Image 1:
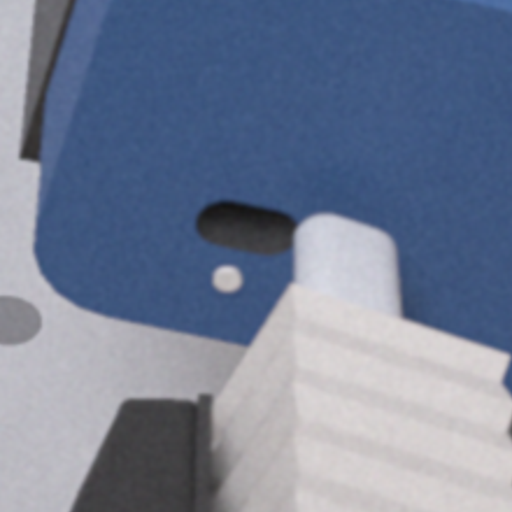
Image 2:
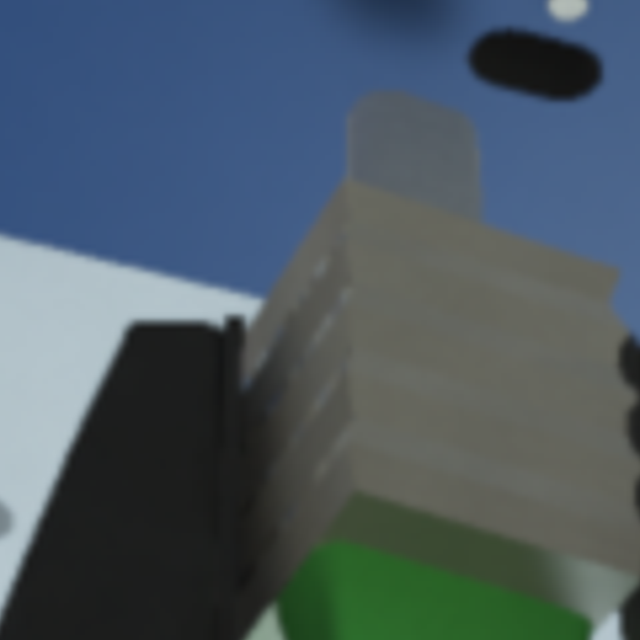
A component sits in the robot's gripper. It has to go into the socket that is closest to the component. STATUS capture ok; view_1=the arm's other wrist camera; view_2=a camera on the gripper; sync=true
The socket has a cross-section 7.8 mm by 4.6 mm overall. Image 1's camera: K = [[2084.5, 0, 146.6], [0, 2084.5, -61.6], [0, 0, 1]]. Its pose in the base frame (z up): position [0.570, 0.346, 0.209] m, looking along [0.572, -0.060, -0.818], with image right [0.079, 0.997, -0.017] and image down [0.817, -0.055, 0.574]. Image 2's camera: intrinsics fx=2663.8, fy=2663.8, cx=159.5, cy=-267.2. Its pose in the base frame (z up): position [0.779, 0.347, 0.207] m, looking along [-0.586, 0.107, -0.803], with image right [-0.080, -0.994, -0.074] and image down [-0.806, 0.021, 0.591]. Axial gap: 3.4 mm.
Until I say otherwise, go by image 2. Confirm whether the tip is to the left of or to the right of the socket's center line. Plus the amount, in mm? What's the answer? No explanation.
7 mm left

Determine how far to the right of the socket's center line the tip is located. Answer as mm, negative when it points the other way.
-7

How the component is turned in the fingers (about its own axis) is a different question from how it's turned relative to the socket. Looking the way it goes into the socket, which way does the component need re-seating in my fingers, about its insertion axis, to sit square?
Counterclockwise

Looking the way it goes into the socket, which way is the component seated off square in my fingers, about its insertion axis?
Clockwise

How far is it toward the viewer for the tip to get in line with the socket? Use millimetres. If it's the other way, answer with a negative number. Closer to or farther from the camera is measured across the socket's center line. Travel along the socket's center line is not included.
1

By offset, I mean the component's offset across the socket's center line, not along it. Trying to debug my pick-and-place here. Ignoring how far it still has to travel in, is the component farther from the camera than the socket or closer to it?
Farther

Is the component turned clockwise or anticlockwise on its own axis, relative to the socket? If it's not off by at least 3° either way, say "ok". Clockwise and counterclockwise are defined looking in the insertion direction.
clockwise

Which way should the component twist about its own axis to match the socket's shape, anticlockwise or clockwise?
anticlockwise

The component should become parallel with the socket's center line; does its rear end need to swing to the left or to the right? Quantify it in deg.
2° left

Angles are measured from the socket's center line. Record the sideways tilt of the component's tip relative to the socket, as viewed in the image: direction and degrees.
Left, 2°
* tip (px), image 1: [345, 243]
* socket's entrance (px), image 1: [247, 228]
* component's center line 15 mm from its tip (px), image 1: [352, 404]
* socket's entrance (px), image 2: [535, 65]
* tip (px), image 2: [412, 125]
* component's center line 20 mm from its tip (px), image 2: [424, 409]
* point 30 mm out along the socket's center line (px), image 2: [560, 507]
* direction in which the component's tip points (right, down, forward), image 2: [0.05, -0.58, 0.81]
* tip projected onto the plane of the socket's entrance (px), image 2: [411, 82]
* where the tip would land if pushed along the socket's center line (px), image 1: [342, 210]
